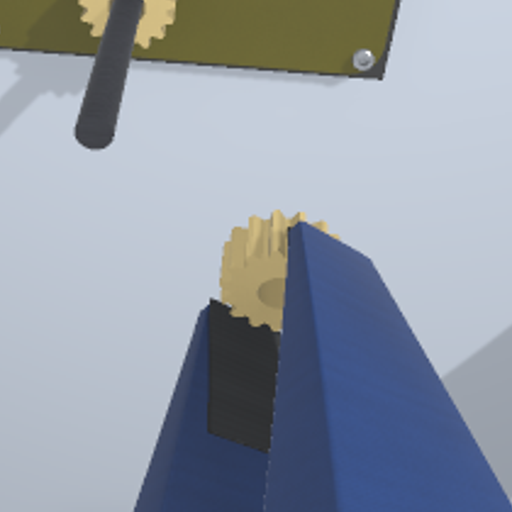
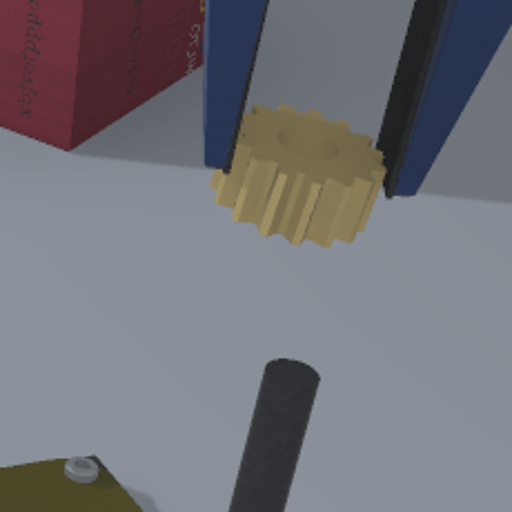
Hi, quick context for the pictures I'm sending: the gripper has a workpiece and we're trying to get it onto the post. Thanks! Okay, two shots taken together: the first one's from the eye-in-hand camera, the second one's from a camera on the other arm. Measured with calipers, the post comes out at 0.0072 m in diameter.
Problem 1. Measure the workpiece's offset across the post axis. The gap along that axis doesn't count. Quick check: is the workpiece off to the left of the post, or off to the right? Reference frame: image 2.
It's off to the left.
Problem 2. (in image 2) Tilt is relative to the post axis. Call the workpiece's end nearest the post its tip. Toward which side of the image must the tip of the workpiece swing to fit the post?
Right
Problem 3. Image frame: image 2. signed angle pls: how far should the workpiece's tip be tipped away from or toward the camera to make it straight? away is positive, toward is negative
-2°
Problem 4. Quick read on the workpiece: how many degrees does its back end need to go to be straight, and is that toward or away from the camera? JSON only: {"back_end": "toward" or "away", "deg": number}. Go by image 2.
{"back_end": "away", "deg": 2}
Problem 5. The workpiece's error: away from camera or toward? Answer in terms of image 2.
Away from the camera.
